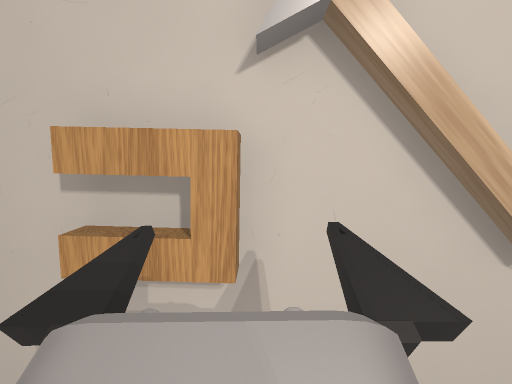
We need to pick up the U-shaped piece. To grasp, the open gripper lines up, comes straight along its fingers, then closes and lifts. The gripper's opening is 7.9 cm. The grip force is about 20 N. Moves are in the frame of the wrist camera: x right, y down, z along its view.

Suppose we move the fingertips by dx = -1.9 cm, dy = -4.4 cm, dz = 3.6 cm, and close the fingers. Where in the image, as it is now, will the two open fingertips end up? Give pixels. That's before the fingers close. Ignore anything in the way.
(147, 147) and (278, 144)

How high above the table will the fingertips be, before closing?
2.6 cm

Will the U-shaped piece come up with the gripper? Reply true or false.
false

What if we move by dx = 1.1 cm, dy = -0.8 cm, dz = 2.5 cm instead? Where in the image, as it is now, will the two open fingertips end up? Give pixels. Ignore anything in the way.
(192, 209) and (335, 205)

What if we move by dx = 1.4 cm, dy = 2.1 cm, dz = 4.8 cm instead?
(205, 251) and (327, 249)
